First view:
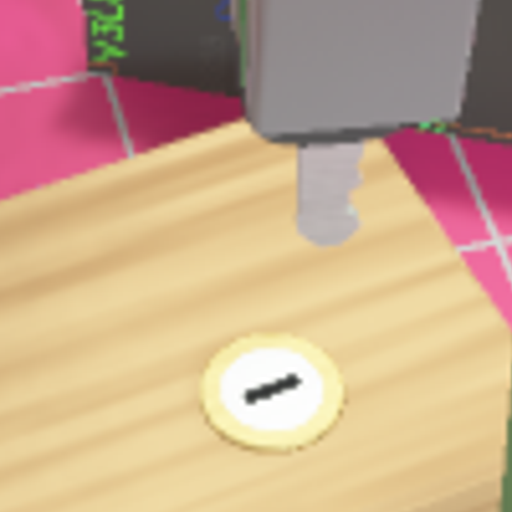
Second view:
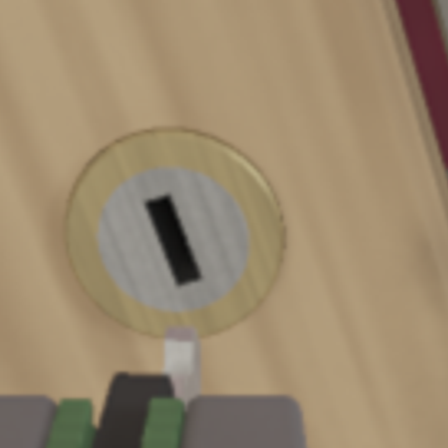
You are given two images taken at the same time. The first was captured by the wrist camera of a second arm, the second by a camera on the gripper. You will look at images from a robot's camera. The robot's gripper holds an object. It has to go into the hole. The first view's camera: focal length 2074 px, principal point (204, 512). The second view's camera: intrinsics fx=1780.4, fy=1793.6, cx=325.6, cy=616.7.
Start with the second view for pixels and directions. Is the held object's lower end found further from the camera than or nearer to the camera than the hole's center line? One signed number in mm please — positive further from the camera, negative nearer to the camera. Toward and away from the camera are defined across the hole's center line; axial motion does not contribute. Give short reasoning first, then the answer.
The second view: tip at (187, 356), hole at (173, 240)
The first view: tip at (328, 240), hole at (271, 389)
Let g be the gap along the axis, d the offset away from the second view's camera, and s the offset to the right in the second view
s ≈ 3.0 mm
In the second view it looks 8.0 mm out along the axis: 0.4 g + 0.92 d - 0.02 s = 8.0
In the first view it looks 18.9 mm out along the axis: 0.61 g + 0.05 d - 0.79 s = 18.9
Solving: g = 35.4 mm, d = -6.6 mm
Answer: -6.6

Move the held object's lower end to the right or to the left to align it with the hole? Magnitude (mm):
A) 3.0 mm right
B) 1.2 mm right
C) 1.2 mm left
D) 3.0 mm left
D

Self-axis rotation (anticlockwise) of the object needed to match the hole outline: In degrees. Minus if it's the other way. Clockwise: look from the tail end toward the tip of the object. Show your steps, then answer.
Across its tip, its midline runs from (173, 356) to (200, 356)
Matched to the hole, that would run from (174, 359) to (200, 352)
So it's rolled about 18° clockwise
Answer: 18
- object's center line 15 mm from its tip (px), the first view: (332, 155)
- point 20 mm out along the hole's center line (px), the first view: (275, 297)
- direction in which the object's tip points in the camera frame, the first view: [0.02, 0.57, 0.82]
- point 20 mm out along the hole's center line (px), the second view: (153, 334)
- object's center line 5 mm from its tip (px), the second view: (180, 387)
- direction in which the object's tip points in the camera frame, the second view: [0.04, -0.57, 0.82]
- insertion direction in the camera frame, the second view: [0.02, -0.57, 0.82]
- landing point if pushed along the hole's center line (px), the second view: (218, 181)
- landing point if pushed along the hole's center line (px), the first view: (316, 410)

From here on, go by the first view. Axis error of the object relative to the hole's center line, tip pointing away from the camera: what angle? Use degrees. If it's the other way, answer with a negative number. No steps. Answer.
-1
